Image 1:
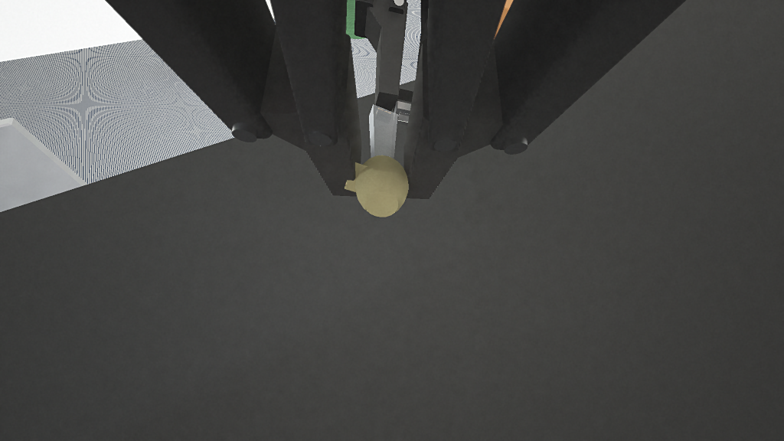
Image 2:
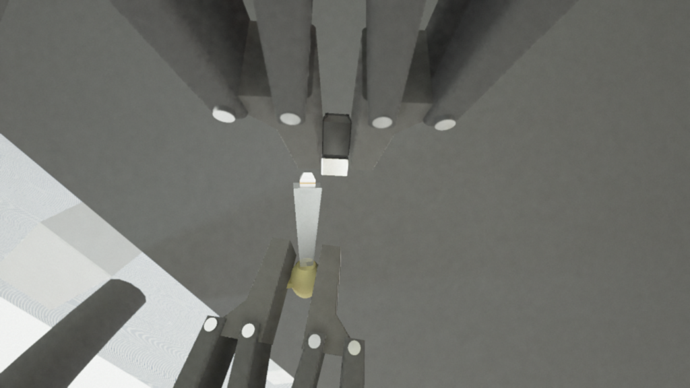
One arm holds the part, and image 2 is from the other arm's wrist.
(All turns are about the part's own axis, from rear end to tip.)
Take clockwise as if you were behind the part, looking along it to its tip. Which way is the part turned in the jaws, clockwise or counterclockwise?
clockwise
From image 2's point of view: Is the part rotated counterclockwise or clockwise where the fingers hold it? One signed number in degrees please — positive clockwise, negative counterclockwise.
-19
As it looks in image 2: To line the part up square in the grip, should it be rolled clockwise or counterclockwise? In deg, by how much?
clockwise, 19°
